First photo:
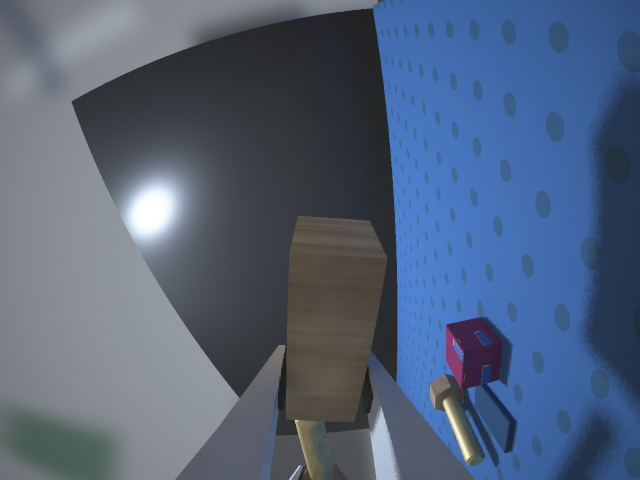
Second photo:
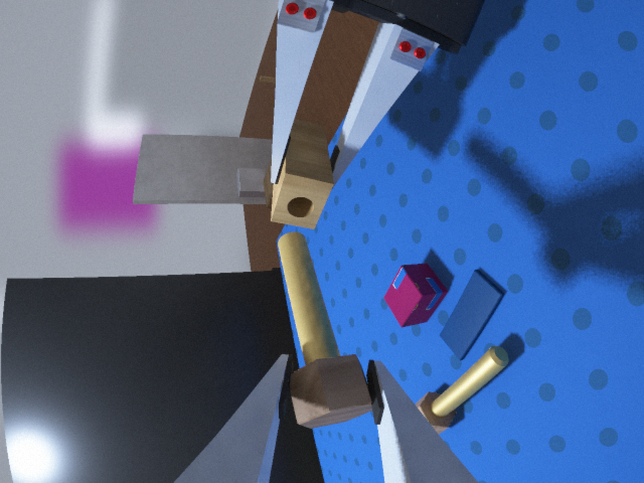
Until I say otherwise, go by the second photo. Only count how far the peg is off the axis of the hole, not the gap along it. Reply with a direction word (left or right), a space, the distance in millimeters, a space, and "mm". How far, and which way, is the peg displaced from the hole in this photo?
left 5.1 mm
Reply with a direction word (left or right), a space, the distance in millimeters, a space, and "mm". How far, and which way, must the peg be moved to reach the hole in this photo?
right 5.1 mm
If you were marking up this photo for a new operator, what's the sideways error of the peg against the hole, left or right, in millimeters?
Left, 5.1 mm
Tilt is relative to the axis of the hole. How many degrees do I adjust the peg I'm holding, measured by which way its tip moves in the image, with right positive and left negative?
10.2°
